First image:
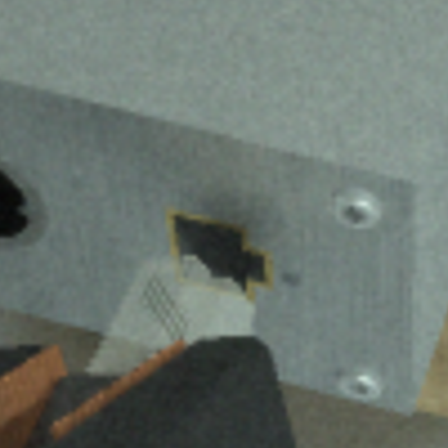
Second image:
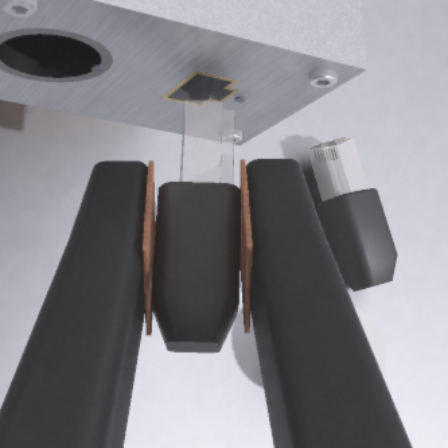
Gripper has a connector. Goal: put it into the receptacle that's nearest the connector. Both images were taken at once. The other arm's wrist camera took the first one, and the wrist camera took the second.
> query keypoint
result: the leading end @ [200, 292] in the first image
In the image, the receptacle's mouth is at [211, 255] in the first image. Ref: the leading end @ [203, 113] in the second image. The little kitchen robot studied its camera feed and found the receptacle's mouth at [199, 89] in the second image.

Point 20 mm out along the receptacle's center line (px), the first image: [142, 422]
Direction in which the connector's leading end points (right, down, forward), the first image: [0.33, -0.80, 0.51]
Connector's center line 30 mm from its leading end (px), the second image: [196, 286]
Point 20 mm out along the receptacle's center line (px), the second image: [197, 199]
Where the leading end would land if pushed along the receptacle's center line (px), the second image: [203, 89]
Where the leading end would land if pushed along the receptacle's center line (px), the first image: [216, 253]
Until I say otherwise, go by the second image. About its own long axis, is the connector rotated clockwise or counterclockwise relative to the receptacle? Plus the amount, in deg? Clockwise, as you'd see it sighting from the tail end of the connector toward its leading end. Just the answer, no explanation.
Counterclockwise, 28°
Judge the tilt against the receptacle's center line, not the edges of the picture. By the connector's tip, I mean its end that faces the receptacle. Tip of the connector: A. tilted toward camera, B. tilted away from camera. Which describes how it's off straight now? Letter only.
B
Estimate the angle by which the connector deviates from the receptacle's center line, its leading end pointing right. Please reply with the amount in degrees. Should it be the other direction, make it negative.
+1
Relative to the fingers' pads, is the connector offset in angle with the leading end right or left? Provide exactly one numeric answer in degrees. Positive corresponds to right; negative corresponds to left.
+3
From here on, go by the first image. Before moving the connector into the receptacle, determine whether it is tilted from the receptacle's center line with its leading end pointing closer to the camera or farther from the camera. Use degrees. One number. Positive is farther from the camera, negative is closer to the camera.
+1
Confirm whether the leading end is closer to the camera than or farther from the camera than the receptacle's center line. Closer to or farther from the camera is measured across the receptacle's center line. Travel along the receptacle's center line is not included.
Closer
